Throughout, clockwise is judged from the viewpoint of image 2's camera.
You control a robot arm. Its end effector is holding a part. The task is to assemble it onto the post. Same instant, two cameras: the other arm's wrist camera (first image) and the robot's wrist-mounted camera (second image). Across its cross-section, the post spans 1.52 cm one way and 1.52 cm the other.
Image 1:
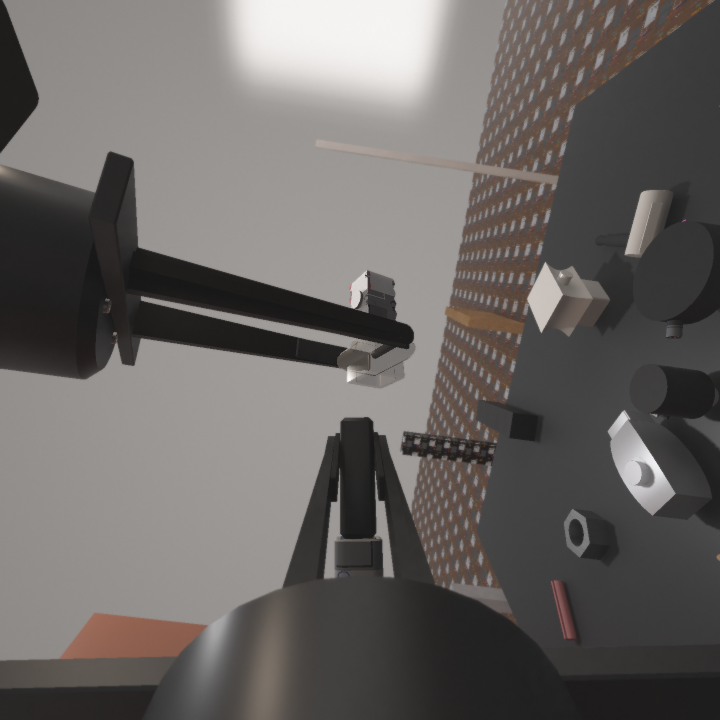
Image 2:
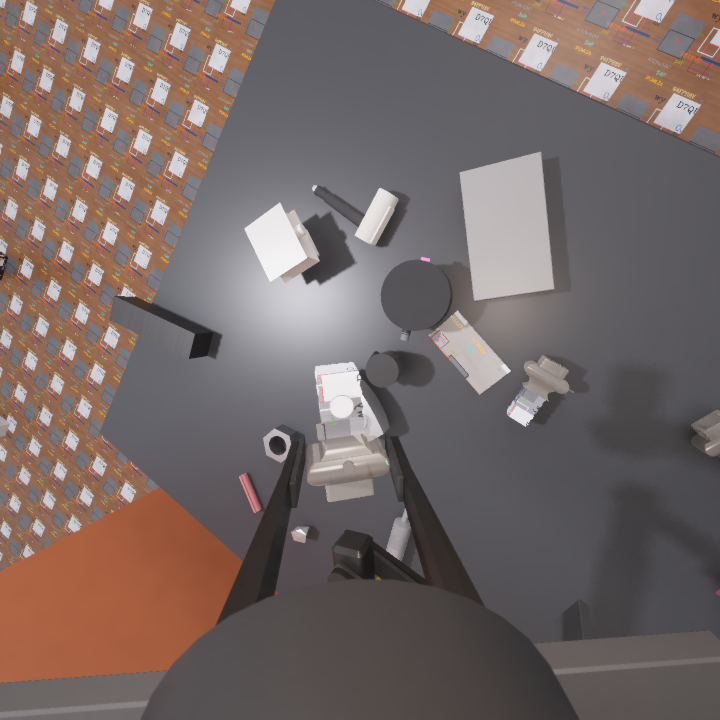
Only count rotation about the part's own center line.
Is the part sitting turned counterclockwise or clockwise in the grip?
counterclockwise
